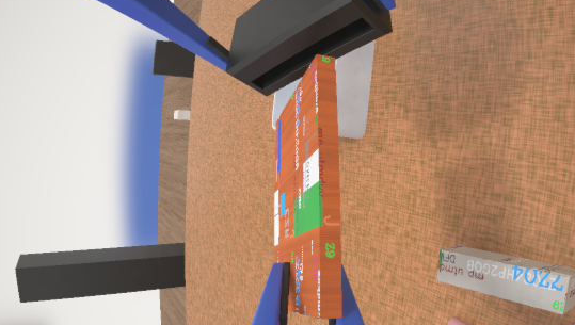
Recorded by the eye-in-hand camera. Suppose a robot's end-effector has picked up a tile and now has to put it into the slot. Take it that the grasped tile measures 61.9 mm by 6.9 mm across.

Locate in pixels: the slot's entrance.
(306, 56)
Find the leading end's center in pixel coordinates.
(300, 94)
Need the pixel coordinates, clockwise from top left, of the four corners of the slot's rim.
(250, 82), (362, 17), (373, 29), (263, 89)
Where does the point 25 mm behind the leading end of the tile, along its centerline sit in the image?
(300, 150)
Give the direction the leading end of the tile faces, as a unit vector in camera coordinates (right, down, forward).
[0.00, -0.99, 0.14]
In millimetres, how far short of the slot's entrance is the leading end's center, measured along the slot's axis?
15 mm
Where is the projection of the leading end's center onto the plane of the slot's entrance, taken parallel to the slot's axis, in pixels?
(302, 67)
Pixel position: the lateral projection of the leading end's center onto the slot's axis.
(305, 83)
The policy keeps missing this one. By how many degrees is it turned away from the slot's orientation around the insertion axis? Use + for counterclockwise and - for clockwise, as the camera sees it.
30°
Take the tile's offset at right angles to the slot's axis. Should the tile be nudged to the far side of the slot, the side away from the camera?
No
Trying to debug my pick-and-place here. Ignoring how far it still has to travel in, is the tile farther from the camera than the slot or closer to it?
Farther
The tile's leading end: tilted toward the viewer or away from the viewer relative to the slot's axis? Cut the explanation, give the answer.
Toward
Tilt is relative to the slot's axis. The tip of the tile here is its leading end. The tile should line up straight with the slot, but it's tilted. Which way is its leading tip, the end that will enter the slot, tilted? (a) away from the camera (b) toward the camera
b
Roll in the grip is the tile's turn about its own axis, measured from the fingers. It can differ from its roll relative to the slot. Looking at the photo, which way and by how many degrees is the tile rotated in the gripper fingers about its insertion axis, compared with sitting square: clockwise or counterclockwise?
clockwise, 17°
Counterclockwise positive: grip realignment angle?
+17°
